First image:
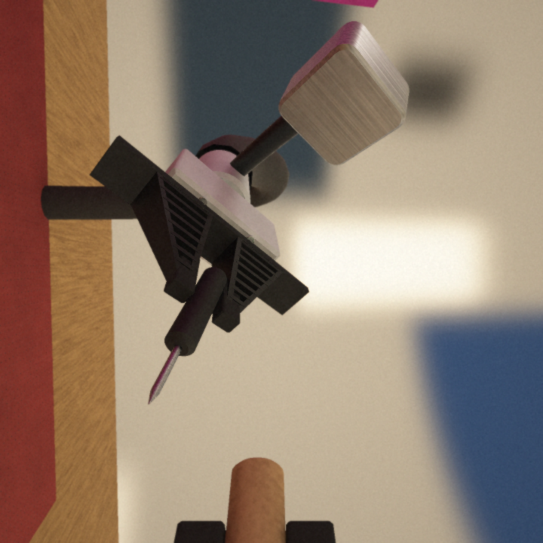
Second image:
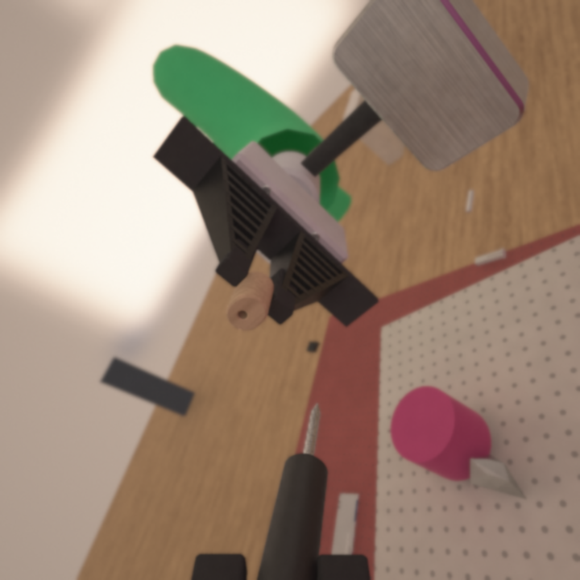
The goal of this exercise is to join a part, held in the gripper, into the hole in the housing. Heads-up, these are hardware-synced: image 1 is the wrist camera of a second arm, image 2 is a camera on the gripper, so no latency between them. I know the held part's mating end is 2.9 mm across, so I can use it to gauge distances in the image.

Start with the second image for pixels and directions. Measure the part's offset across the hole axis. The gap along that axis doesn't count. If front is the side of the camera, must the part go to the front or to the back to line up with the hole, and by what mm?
To the front, 15.9 mm.
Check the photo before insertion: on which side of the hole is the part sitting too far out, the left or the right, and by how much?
The right, 28.6 mm
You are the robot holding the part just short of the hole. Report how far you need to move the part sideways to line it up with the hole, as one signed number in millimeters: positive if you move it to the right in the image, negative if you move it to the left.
-28.6 mm
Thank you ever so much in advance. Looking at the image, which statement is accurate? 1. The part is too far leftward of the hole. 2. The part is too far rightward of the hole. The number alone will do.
2
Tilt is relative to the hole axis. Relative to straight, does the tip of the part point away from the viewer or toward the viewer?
away
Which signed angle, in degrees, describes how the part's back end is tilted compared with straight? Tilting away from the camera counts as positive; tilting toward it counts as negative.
-4°
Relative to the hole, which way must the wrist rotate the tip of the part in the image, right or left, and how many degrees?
Left, 7 degrees
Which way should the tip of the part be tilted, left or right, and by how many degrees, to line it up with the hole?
Left, 7 degrees
